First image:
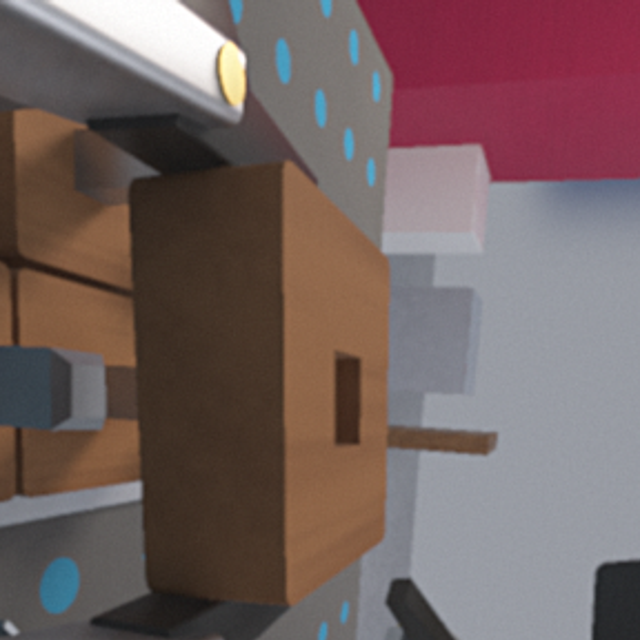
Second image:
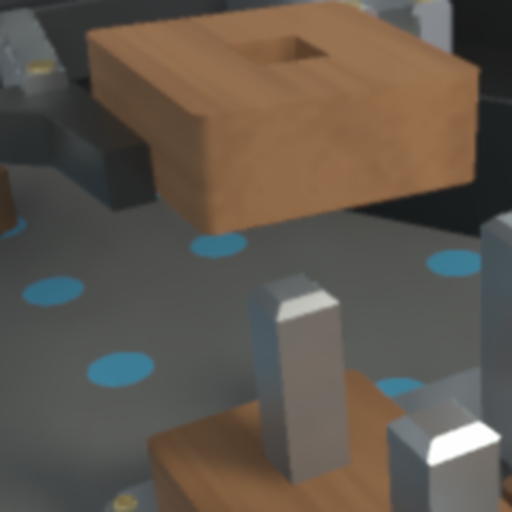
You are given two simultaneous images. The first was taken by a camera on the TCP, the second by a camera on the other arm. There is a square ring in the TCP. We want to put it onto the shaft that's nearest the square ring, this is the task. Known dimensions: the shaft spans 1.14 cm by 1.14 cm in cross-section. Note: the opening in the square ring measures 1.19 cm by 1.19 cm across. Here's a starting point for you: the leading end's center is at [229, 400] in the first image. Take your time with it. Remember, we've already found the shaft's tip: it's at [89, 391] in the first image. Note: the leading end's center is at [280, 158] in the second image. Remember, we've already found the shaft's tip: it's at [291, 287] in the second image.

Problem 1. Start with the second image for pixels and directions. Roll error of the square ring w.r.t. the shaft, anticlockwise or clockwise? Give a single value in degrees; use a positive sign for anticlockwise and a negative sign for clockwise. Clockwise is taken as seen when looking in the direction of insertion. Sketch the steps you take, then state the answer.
Across its leading end, its midline runs from [144, 184] to [403, 136]
Matched to the shaft, that would run from [144, 184] to [403, 136]
So it's rolled about 0°
Final answer: 0

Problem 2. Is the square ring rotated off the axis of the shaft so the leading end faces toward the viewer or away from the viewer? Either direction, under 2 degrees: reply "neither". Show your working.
If it were straight, the square ring would be seen about 68° from end-on
It's seen about 69° from end-on
Its rear end leans 69 - 68 = 1° away from the viewer, so its leading end points toward the viewer
Final answer: neither

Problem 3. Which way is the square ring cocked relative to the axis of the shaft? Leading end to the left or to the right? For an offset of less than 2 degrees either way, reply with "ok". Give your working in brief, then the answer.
Leading end at [280, 158]
10 mm back along its center line: [278, 96]
If it were straight, that would be at [275, 97]
The difference has a component of 3.6 px to the right
At about 6.61 px/mm, that's 3.6 / 6.61 = 0.5 mm
Its rear end leans asin(0.5 / 10) = 3° that way, so its leading end points to the left
Final answer: left

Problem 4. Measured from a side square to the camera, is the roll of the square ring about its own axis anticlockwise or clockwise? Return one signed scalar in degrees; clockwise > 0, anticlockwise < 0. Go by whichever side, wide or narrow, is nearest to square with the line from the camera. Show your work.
Across its leading end, its midline runs from [144, 184] to [403, 136]
Square to the camera, that would run from [135, 160] to [423, 157]
So it's rolled about 25° anticlockwise
Final answer: -25

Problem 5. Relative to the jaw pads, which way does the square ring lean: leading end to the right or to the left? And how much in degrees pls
3 degrees left

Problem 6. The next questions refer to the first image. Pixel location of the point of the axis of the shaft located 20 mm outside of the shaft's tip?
[211, 399]

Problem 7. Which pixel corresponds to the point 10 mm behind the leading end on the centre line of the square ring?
[297, 400]

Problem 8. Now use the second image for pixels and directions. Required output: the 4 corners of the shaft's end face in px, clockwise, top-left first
[261, 285], [301, 273], [322, 290], [281, 302]

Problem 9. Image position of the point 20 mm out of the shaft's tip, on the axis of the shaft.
[281, 175]

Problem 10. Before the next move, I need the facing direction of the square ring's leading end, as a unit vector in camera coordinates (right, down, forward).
[-0.02, 0.87, 0.50]

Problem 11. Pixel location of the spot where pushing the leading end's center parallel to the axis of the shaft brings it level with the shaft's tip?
[291, 288]

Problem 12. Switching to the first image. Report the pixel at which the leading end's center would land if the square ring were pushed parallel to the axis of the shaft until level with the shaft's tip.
[89, 391]
